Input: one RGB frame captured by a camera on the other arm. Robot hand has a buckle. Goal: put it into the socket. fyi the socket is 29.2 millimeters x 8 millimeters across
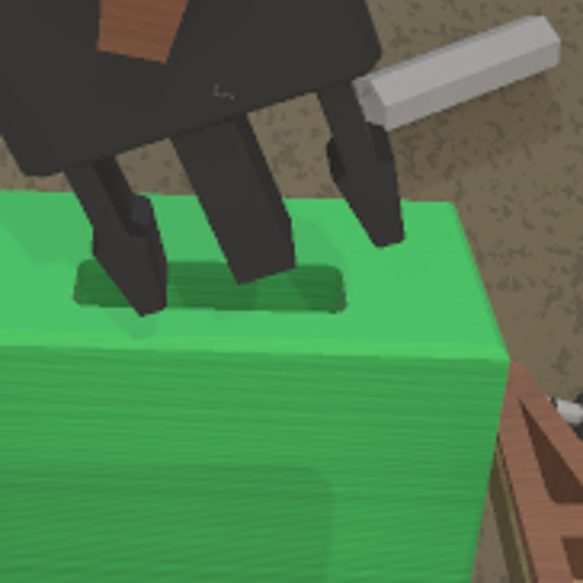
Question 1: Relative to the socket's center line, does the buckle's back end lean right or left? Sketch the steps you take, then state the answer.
Leading end at (266, 255)
20 mm back along its center line: (188, 78)
If it were straight, that would be at (277, 61)
The difference has a component of 87.8 px left
At about 11.9 px/mm, that's 87.8 / 11.9 = 7.4 mm
Its back end leans asin(7.4 / 20) = 22° that way, so its leading end points right
Answer: Left
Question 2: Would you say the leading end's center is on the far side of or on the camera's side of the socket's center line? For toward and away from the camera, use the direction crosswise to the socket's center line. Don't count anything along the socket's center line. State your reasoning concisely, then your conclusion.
Leading end at (266, 255), socket at (209, 284)
Gap along the axis ≈ 14.0 mm
Pushed straight in, it lands at (260, 372)
Its miss has a component of 83.9 px towards the camera
Scale that way ≈ 6.69 px/mm
Offset = 83.9 / 6.69 = 12.5 mm
Answer: Camera's side
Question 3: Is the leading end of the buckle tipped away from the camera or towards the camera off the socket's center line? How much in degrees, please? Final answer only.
3° away
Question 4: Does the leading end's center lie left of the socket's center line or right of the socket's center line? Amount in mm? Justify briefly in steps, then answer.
Leading end at (266, 255), socket at (209, 284)
Gap along the axis ≈ 14.0 mm
Pushed straight in, it lands at (260, 372)
Its miss has a component of 54.1 px right
Scale that way ≈ 9.74 px/mm
Offset = 54.1 / 9.74 = 5.6 mm
Answer: 5.6 mm right
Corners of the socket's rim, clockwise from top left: (79, 258), (340, 265), (349, 313), (70, 305)
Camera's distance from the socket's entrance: 11.8 cm
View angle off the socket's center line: 51°
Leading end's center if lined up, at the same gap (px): (212, 176)
